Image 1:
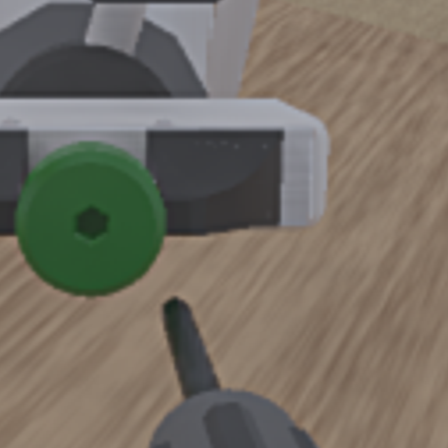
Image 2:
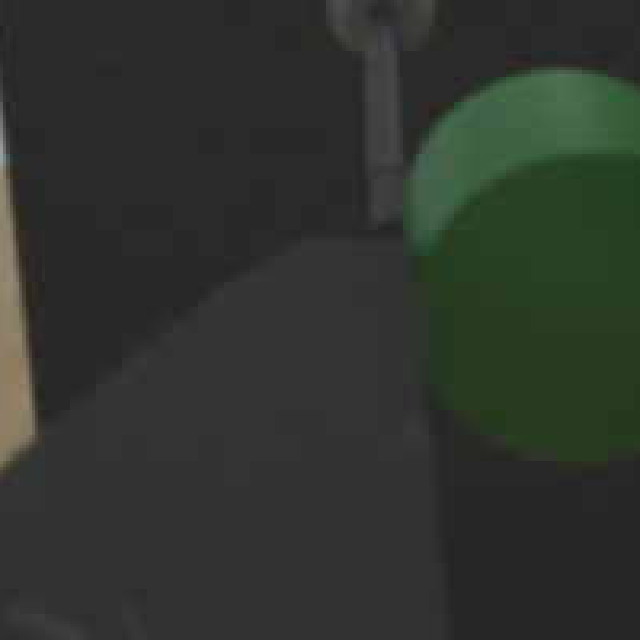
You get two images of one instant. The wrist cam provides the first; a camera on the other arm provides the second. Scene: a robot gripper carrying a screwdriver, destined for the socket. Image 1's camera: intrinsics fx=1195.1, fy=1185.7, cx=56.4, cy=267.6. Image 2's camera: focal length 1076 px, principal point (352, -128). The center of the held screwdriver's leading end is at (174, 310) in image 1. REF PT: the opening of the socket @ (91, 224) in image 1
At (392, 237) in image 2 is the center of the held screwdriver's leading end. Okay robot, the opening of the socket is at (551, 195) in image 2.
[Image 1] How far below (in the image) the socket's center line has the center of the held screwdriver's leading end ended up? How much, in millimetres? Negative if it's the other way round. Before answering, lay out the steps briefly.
Tip at (174, 310), socket at (91, 224)
Gap along the axis ≈ 12.5 mm
Pushed straight in, it lands at (168, 292)
Its miss has a component of 67.1 px toward the bottom of the picture
Scale that way ≈ 5.69 px/mm
Offset = 67.1 / 5.69 = 11.8 mm
Answer: 11.8
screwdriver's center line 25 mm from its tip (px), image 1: (189, 354)
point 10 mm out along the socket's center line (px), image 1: (92, 236)
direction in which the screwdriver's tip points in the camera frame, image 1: [0.01, -0.22, 0.98]
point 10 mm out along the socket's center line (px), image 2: (533, 142)
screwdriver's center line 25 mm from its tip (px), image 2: (387, 125)
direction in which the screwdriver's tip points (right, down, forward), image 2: [-0.01, 0.22, -0.97]
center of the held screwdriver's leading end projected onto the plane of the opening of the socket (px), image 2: (396, 313)
